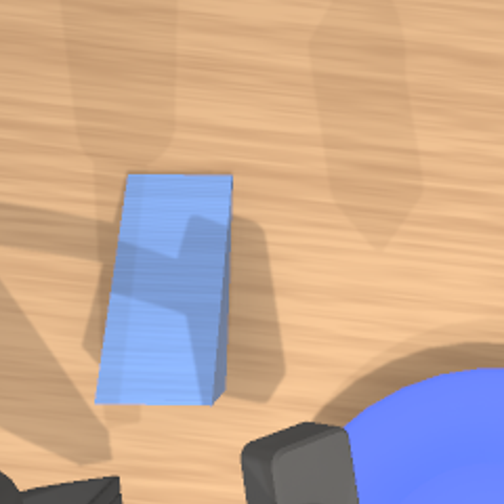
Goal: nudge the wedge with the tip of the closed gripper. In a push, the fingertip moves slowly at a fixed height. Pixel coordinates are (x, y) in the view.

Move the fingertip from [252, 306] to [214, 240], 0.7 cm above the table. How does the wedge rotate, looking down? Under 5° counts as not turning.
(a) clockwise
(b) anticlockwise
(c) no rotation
b
